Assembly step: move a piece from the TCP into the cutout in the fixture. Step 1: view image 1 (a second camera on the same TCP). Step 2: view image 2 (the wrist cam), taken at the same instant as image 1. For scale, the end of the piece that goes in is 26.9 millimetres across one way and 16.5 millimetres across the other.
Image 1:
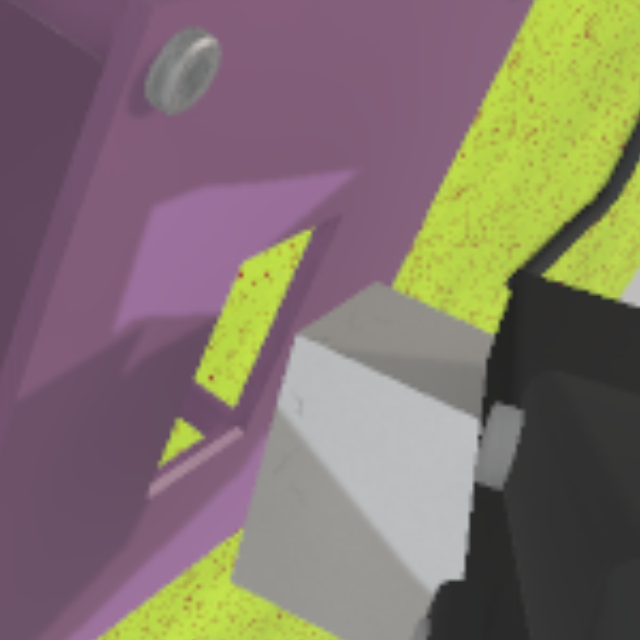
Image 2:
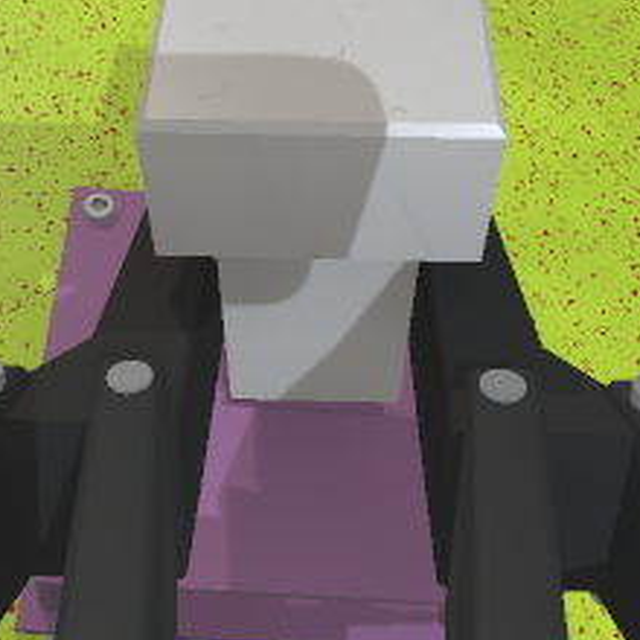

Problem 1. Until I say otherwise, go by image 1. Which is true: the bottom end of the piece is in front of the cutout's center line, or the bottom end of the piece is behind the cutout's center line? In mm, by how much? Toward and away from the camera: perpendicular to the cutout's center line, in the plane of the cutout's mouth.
4 mm in front

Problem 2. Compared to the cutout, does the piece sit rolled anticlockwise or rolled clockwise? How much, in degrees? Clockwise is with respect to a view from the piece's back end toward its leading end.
1.7° clockwise

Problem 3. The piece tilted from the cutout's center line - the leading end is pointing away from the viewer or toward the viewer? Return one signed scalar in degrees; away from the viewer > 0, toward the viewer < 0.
2.9

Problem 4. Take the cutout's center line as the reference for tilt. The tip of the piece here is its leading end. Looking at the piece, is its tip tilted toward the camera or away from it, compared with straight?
away

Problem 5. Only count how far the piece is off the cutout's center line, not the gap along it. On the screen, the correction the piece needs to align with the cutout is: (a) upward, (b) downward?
(a) upward

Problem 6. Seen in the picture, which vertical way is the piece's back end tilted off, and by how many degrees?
Up, 8.9°

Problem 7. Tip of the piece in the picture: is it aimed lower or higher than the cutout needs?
lower
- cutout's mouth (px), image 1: [243, 356]
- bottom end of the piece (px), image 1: [302, 430]
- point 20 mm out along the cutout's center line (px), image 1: [407, 471]
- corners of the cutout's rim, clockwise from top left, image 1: [244, 267], [338, 219], [243, 430], [151, 492]
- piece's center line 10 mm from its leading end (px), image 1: [395, 476]
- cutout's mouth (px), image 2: [306, 362]
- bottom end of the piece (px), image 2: [315, 357]
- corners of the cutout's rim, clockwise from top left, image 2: [230, 315], [380, 327], [385, 412], [226, 400]
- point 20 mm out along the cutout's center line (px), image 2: [326, 301]
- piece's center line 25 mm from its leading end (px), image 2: [317, 264]
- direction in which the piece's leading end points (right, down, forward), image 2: [0.01, 0.66, 0.75]
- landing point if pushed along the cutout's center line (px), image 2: [305, 386]
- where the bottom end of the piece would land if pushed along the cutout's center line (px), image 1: [218, 370]

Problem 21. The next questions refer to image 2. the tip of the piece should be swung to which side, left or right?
left

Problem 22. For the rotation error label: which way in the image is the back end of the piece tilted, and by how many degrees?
Left, 9.4°
